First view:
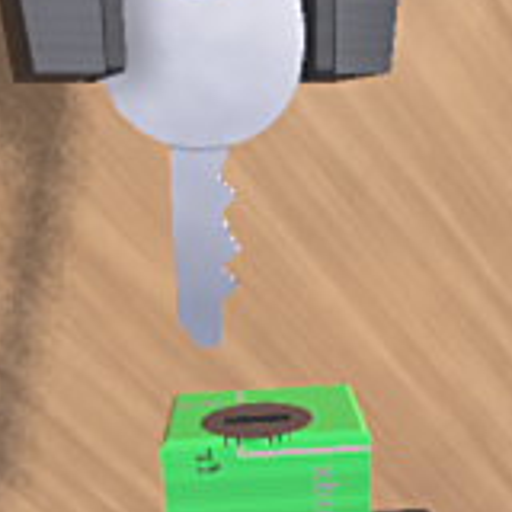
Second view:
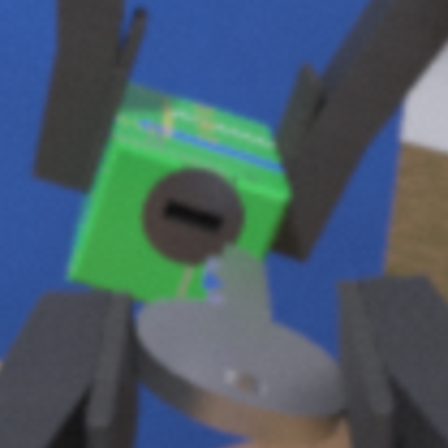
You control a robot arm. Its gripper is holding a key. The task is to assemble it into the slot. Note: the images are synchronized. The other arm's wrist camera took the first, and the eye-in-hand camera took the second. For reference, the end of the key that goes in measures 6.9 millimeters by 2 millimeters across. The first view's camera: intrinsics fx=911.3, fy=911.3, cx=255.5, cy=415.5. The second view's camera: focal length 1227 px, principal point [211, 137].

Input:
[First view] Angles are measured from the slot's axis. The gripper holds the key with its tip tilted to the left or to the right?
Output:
The tip is tilted to the left.

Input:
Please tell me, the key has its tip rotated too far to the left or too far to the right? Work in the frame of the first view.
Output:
Too far to the left.

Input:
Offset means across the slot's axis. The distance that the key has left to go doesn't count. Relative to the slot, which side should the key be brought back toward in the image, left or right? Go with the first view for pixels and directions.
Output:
Right

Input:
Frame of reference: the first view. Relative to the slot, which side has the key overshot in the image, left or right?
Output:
Left

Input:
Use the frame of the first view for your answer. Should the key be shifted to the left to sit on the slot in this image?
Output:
No
